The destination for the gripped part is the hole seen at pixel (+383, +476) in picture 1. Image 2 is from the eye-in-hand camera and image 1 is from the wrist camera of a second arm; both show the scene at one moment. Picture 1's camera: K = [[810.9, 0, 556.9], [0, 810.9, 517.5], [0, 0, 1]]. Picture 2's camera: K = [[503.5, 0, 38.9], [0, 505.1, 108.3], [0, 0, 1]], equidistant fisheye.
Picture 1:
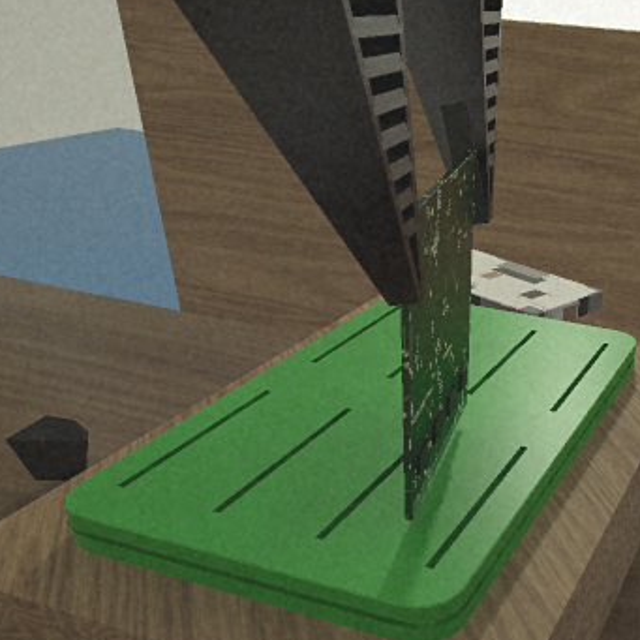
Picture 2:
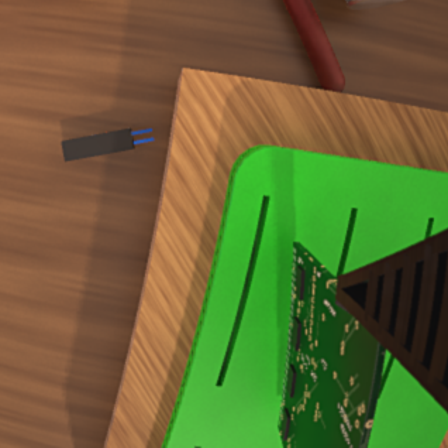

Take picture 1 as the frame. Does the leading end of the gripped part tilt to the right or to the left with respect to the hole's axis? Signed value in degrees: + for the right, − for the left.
-2
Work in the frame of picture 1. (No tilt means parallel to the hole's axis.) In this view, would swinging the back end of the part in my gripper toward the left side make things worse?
No
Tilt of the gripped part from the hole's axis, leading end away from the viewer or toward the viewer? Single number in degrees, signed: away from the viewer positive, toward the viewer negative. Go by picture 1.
+3
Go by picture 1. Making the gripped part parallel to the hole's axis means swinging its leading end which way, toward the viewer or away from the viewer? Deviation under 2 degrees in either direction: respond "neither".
Toward
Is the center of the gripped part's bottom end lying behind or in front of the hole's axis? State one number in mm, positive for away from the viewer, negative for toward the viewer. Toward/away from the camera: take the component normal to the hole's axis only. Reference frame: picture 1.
+4
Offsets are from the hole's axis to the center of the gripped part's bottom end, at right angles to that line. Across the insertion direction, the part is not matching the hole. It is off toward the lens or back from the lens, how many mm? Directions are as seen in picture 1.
Back from the lens, 4 mm.
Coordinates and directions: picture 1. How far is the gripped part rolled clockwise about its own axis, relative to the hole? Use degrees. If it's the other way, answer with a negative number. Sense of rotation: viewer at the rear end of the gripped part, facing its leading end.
-12
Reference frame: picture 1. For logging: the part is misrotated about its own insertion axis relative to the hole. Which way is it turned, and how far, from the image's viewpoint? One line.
counterclockwise 12 degrees
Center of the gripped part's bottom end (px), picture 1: [439, 455]
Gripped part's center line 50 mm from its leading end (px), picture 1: [441, 264]
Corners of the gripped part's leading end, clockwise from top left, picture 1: [461, 403], [466, 404], [412, 519], [406, 518]
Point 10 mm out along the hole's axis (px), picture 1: [380, 441]
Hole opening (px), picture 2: [330, 307]
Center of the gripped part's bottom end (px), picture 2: [290, 340]
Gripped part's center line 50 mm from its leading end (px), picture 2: [331, 433]
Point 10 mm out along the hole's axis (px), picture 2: [341, 319]
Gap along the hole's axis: 4 mm
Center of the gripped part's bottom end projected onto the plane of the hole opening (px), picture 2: [287, 335]
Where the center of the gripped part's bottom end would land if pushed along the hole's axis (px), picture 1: [440, 467]
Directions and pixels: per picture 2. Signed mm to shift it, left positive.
-12 mm
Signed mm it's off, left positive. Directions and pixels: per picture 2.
12 mm
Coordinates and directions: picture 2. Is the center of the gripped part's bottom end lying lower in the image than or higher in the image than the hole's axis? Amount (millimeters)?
Lower, 8 mm
